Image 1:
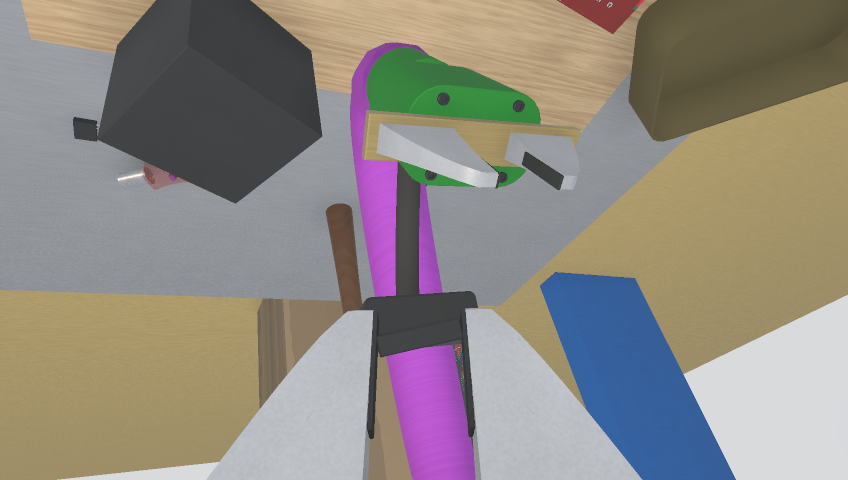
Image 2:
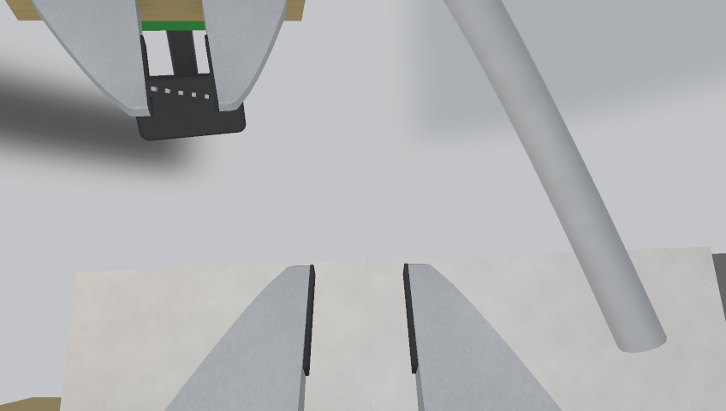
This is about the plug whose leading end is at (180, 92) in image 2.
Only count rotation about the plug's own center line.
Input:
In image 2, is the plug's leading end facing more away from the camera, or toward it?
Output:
toward
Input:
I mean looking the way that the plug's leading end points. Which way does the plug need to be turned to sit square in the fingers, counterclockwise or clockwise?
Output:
clockwise
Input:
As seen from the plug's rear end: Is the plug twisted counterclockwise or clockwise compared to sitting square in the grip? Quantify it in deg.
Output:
12 deg counterclockwise
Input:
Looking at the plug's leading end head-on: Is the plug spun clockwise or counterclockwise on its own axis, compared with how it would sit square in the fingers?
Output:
clockwise
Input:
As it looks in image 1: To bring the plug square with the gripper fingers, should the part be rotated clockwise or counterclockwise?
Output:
clockwise
